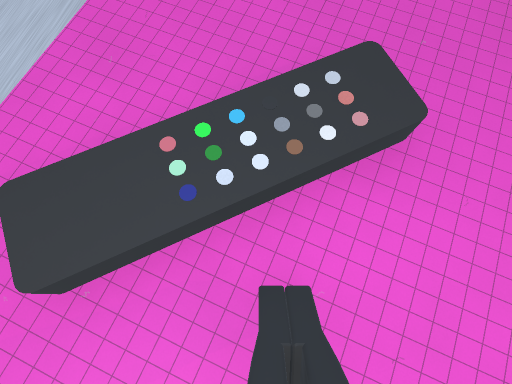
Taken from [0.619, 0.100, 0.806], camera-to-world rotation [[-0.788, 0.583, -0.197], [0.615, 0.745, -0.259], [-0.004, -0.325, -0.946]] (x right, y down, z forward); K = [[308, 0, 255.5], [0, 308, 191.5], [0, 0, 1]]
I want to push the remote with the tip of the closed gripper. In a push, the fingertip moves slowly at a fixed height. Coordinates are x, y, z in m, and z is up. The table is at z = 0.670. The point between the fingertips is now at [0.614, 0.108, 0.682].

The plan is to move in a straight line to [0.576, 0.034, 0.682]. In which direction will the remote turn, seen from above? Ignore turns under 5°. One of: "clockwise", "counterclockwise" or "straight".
counterclockwise

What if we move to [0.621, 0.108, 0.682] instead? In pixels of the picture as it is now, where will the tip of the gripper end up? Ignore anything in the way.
[267, 321]

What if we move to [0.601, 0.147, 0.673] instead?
[371, 369]
